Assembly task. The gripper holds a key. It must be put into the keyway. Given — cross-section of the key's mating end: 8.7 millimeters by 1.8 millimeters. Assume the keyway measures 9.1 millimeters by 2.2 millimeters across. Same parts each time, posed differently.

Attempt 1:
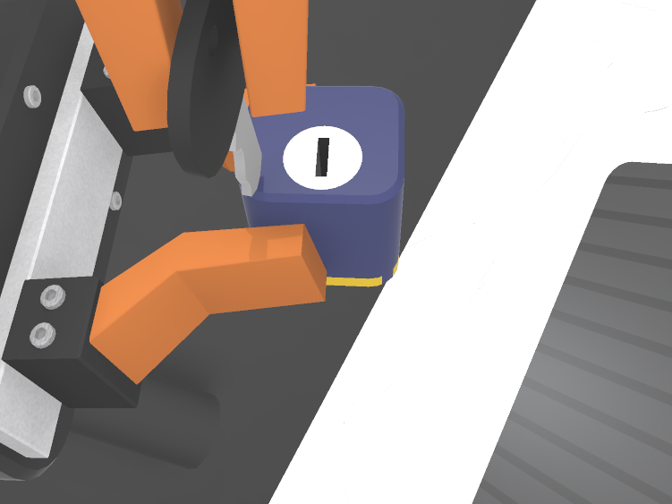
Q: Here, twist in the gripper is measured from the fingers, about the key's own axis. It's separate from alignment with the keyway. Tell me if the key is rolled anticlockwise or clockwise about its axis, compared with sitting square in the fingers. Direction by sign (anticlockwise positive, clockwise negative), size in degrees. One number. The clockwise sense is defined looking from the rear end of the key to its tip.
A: -18

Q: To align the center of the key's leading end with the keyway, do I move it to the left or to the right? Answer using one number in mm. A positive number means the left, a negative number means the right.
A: -13

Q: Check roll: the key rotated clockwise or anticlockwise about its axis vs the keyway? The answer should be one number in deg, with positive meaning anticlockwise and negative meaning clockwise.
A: -9
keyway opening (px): (322, 157)
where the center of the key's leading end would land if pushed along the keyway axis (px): (254, 182)

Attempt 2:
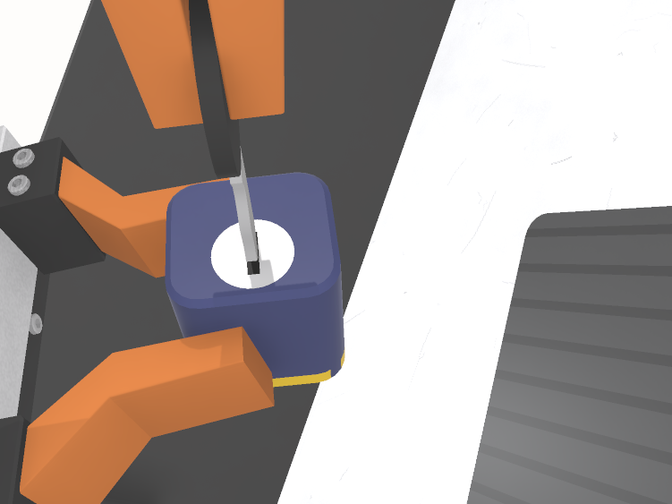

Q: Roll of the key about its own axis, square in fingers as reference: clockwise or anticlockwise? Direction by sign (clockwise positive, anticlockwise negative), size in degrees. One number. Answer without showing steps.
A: 0

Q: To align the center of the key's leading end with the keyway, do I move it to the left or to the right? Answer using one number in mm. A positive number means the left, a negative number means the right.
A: 0

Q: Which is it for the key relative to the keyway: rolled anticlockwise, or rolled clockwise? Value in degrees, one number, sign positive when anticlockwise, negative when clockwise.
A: 0
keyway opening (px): (252, 253)
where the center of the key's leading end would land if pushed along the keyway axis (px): (252, 253)

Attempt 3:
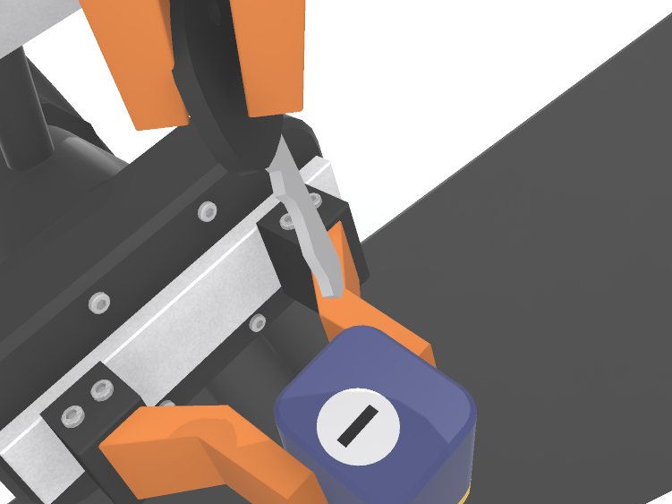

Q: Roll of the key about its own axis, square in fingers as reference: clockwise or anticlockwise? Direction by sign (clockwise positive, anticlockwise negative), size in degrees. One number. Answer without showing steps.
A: +14

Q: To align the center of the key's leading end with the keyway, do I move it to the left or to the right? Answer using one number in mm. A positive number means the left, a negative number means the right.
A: 0

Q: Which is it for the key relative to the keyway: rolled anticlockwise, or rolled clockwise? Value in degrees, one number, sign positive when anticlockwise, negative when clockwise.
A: +37
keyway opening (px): (357, 425)
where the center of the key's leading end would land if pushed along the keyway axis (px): (350, 377)

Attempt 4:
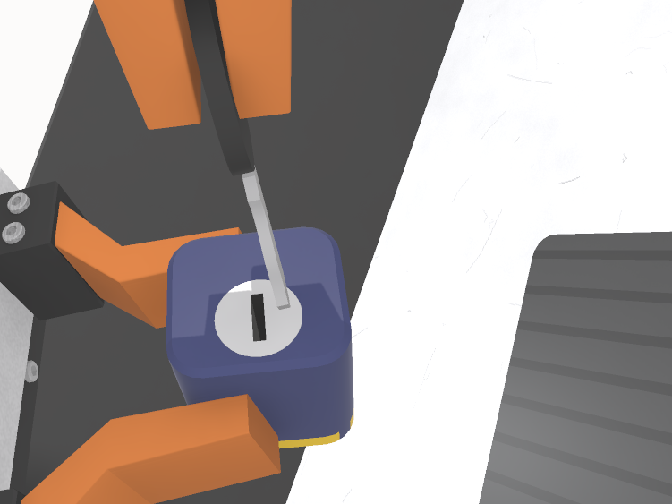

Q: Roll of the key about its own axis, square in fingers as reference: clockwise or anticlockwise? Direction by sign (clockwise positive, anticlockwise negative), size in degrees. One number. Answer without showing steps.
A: -3

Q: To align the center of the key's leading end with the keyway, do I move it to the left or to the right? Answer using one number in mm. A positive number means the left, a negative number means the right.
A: +5

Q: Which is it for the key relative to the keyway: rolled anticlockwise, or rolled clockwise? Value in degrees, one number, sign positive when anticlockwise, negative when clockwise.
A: +4
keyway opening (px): (258, 317)
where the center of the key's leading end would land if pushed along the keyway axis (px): (285, 313)

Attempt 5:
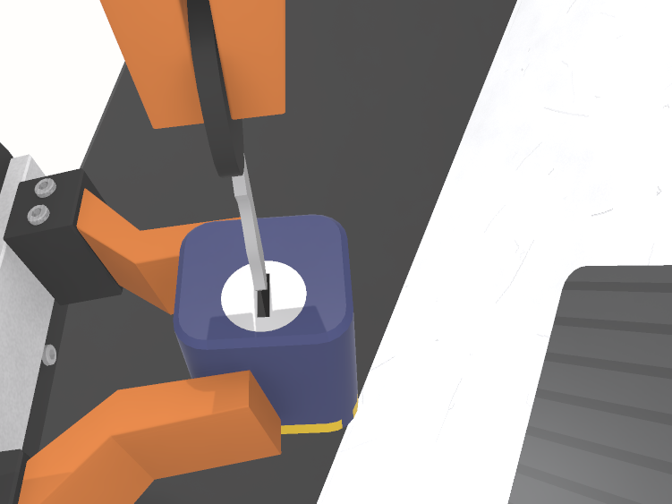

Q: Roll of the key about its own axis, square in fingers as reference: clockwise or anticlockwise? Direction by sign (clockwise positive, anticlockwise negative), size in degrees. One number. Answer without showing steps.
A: 0

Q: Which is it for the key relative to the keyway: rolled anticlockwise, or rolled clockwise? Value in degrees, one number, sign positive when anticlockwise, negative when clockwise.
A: +3
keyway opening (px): (263, 295)
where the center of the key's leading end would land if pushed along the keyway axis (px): (263, 294)

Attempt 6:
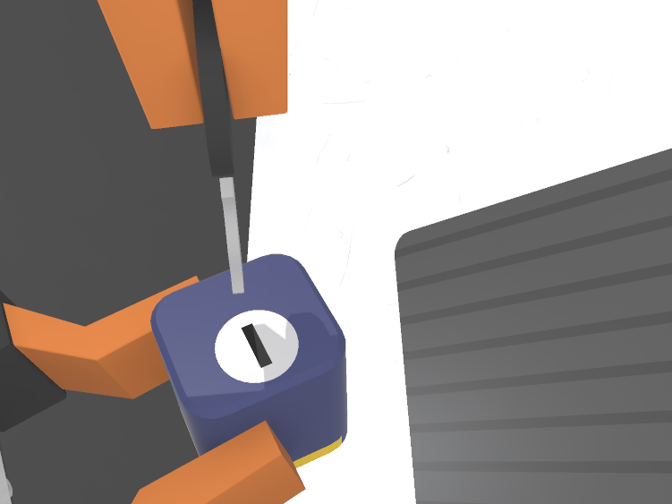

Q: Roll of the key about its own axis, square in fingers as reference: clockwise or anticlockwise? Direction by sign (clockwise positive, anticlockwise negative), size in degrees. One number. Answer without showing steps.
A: -2

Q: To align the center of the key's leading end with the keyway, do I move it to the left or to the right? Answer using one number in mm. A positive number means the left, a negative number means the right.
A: -1

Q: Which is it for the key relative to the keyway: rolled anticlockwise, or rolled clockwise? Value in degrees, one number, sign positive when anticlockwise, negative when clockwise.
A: -19
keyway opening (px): (256, 345)
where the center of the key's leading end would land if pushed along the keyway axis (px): (245, 324)

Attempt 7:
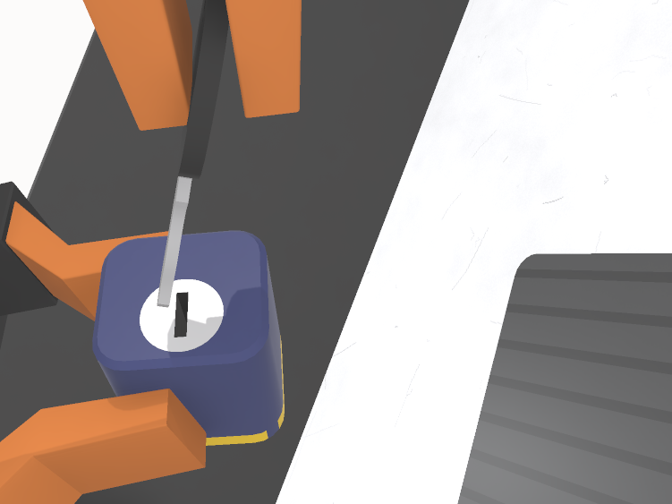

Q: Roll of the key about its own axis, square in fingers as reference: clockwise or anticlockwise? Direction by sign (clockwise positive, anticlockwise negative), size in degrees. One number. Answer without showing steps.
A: 0

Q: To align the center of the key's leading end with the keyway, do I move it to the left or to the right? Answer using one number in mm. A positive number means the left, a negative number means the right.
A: -2

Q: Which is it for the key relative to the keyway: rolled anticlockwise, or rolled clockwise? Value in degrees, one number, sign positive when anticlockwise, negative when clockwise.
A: -1
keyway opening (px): (181, 314)
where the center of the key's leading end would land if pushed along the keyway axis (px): (171, 325)

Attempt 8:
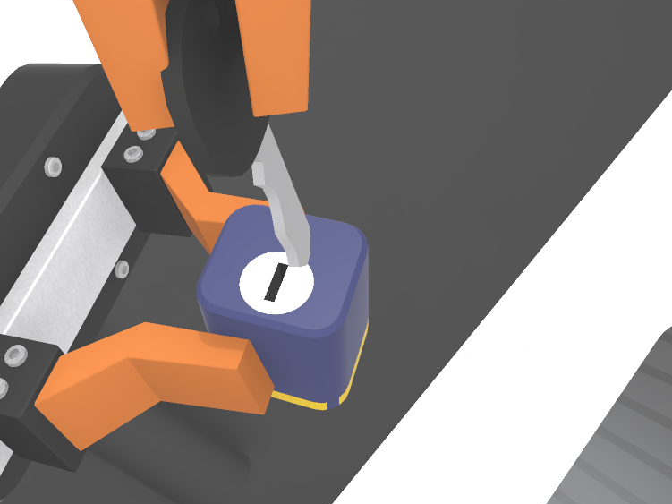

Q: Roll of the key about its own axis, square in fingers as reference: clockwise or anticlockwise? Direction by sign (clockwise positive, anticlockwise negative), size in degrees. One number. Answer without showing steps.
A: +18

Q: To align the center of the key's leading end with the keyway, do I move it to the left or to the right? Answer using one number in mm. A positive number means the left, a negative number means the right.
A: +6

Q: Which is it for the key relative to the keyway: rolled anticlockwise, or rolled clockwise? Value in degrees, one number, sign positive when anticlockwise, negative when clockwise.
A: +5
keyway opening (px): (276, 282)
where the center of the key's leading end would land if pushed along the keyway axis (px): (310, 316)
